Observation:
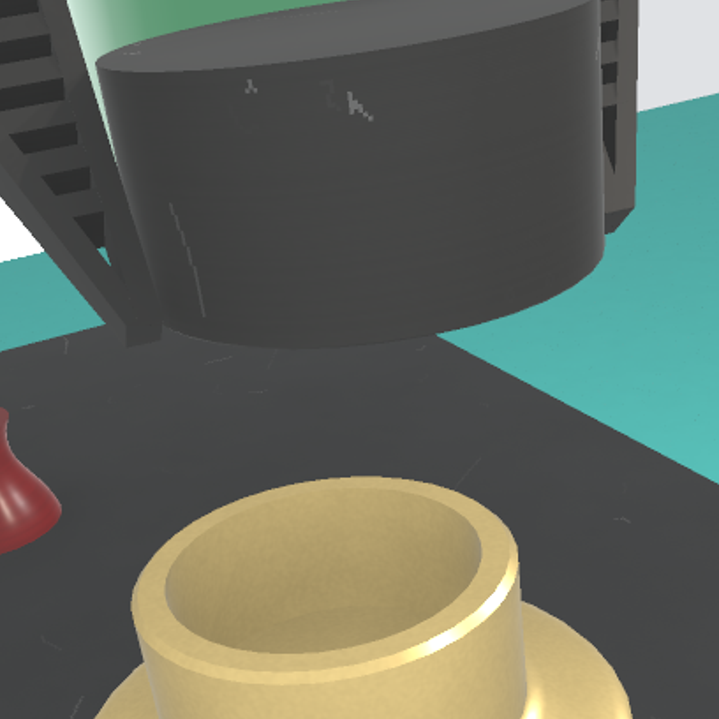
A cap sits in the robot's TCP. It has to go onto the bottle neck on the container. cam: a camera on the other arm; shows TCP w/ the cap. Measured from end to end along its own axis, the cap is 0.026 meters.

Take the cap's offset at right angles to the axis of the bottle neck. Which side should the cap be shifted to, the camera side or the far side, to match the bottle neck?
The camera side, 11.3 mm.

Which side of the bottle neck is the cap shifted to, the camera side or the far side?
The far side, 11.3 mm.

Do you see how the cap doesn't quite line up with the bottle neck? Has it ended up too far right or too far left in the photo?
It's ended up too far right.

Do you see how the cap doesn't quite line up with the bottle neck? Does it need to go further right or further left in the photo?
It needs to go further left.
